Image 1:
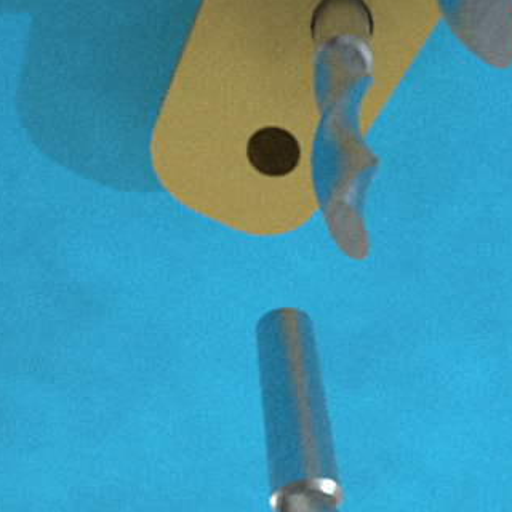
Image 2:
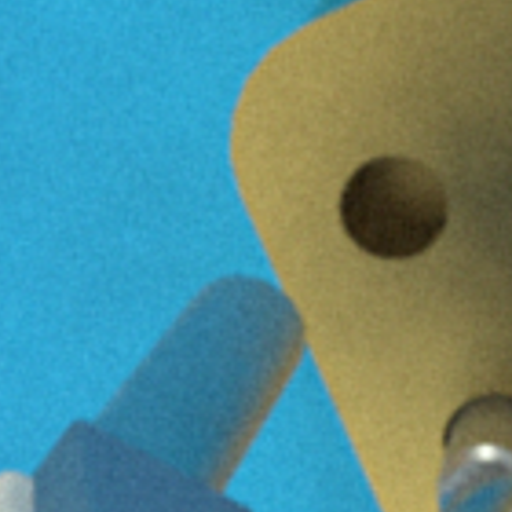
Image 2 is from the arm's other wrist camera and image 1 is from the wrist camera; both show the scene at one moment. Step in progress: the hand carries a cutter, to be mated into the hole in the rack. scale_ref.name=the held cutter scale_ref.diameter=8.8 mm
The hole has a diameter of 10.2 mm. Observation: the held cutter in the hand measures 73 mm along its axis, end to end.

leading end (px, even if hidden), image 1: (284,326)
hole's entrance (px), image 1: (273,152)
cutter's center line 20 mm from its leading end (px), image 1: (297,426)
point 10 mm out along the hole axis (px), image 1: (270,182)
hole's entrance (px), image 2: (393,208)
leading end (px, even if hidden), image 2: (247,328)
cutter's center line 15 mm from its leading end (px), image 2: (186,415)
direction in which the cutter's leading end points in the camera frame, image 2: [0.38, -0.35, 0.85]
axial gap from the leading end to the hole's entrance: 43.2 mm
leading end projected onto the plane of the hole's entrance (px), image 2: (340,215)
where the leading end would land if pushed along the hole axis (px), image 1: (293,169)
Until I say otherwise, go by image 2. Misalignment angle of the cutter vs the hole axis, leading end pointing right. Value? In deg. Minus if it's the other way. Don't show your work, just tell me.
3
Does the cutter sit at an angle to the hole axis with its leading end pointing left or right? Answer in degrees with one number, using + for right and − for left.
3
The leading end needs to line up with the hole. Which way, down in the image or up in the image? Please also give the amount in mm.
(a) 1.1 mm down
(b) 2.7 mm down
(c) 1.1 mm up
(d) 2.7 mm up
c
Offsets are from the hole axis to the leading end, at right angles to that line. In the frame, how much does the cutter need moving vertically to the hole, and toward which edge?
1.1 mm, toward the top edge
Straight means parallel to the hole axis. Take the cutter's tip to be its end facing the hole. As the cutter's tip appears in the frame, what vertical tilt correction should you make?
Tip tilted down
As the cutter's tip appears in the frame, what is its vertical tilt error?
Tip tilted up
